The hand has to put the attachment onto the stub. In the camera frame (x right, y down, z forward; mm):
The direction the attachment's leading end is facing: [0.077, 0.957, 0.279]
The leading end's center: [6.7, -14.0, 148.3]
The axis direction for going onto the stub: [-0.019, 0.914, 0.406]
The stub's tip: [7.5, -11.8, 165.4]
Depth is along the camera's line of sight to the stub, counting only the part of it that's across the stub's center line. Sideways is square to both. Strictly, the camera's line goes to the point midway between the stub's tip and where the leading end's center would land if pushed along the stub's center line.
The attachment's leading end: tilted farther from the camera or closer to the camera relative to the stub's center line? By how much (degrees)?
7° closer

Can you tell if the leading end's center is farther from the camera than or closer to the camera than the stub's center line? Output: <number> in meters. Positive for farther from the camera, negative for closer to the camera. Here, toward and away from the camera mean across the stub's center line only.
-0.0147

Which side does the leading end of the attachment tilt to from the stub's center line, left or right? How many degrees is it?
6° right
